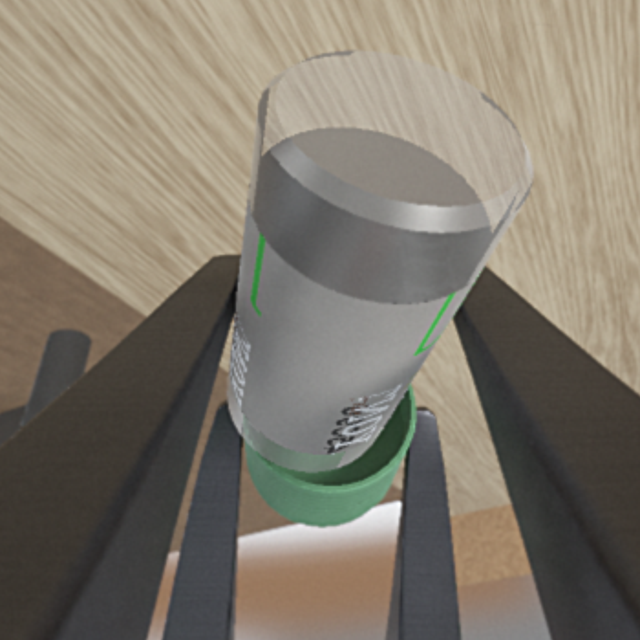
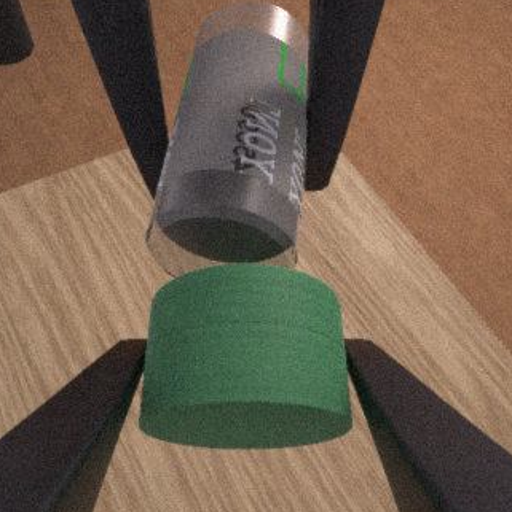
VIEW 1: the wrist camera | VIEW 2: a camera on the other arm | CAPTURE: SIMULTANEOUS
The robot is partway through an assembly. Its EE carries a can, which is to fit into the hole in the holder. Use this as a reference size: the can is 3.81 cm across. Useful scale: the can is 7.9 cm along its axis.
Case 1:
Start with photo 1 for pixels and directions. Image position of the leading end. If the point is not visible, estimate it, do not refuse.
(307, 392)

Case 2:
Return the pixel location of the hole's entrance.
(330, 399)

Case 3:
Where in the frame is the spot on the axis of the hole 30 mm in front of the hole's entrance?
(340, 336)

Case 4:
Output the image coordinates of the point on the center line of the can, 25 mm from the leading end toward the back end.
(327, 335)

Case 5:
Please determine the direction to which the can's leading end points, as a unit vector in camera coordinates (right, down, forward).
[-0.20, 0.68, 0.71]

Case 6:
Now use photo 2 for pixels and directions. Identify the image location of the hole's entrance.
(245, 313)

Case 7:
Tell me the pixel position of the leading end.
(220, 260)

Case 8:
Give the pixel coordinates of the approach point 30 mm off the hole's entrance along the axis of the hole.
(245, 216)

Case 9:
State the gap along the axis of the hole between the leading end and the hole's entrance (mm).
12.4

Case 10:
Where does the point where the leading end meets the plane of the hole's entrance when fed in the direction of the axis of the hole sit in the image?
(219, 304)

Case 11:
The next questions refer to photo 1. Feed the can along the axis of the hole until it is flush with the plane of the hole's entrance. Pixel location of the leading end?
(305, 415)

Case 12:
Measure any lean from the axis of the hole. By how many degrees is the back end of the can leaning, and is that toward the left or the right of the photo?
6°, toward the right.

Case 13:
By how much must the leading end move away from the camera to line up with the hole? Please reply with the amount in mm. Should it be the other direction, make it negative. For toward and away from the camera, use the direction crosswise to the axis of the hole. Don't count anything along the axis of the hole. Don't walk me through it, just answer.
+5.2

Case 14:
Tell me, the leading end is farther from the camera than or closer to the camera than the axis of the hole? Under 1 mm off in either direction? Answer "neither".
closer

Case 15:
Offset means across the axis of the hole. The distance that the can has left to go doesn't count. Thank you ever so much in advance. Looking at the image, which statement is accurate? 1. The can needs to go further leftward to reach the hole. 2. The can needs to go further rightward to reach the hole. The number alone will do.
2

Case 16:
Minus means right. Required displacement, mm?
-5.8 mm
